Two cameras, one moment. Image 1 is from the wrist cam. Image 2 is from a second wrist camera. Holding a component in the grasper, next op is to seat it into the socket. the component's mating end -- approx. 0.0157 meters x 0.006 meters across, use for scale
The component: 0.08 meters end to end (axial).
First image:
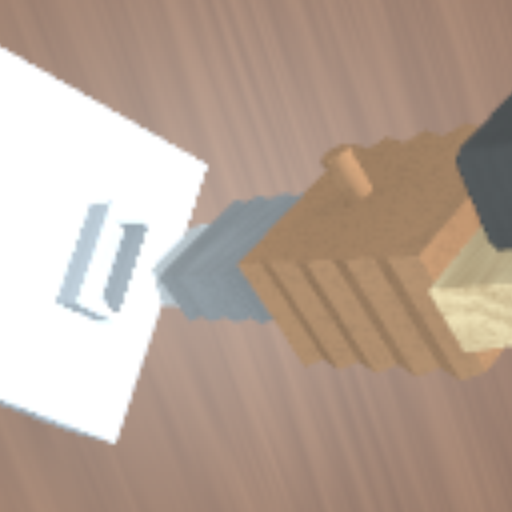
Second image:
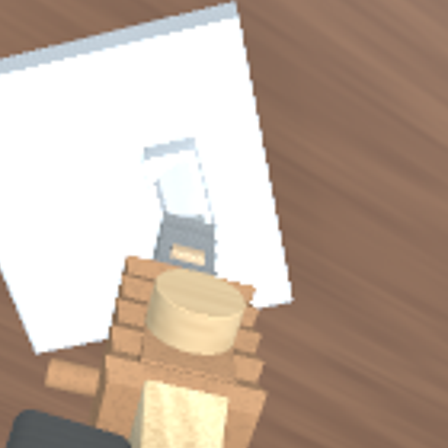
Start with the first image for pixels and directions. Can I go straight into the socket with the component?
No. Turn the component 28.3° counterclockwise, as seen from its rear end. Then guide it straight in.
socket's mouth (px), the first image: (118, 261)
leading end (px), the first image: (182, 260)
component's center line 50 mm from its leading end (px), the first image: (434, 247)
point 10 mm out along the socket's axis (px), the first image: (150, 260)
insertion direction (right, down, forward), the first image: [-0.49, 0.00, 0.87]
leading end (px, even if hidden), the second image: (177, 252)
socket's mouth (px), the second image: (180, 207)
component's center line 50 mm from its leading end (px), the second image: (162, 428)
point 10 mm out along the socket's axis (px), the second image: (178, 228)
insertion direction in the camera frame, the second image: [-0.02, -0.59, 0.81]
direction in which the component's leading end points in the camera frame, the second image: [-0.01, -0.58, 0.81]
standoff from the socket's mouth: 19.3 mm
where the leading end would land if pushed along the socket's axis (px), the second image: (180, 208)
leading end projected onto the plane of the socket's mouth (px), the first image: (117, 262)
